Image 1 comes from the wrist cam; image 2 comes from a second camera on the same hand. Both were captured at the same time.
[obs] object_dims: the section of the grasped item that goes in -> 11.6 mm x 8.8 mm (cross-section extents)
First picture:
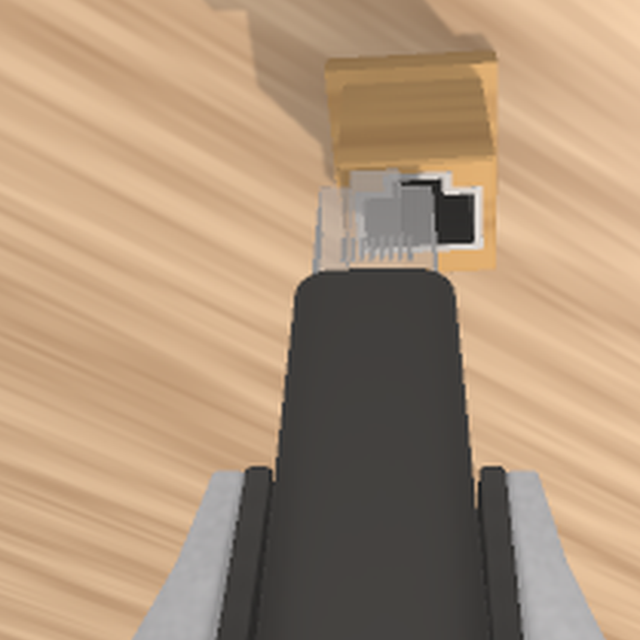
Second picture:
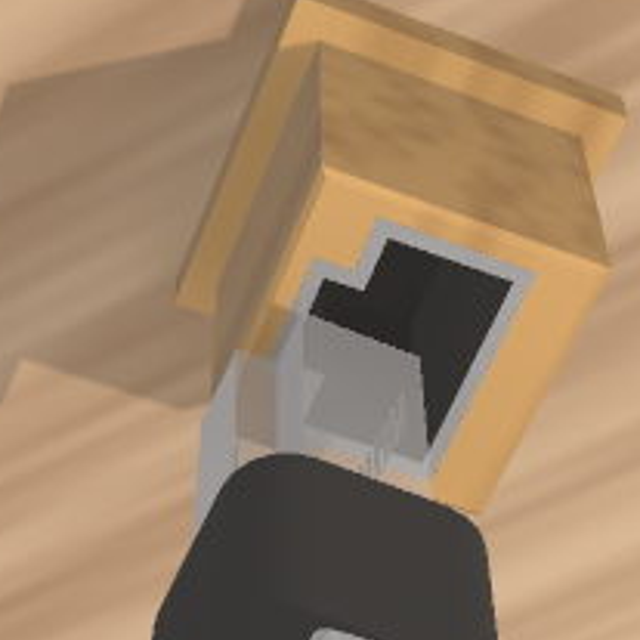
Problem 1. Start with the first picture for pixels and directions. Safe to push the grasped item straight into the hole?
Not yet. Turn the grasped item 3 degrees anticlockwise, as seen from its back end. Move the grasped item 4.6 mm to the right and 3.2 mm further from the camera. Then guide it straight in.
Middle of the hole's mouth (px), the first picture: (419, 221)
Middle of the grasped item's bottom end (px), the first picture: (376, 210)
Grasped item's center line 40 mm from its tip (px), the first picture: (374, 605)
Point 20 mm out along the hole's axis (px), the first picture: (427, 370)
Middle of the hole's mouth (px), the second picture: (405, 354)
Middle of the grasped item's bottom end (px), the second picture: (315, 419)
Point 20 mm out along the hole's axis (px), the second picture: (422, 580)
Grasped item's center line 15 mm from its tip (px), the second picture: (318, 589)
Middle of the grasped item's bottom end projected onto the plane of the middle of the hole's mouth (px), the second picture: (315, 401)
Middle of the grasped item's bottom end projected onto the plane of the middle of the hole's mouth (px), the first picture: (376, 199)
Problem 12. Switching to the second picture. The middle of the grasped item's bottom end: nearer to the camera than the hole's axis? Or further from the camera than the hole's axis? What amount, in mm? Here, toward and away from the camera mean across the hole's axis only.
Further, 2.7 mm
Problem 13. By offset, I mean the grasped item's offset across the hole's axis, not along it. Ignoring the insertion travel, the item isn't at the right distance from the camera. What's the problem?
It's too far from the camera.
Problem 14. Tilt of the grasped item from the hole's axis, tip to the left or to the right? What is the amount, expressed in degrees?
0 degrees
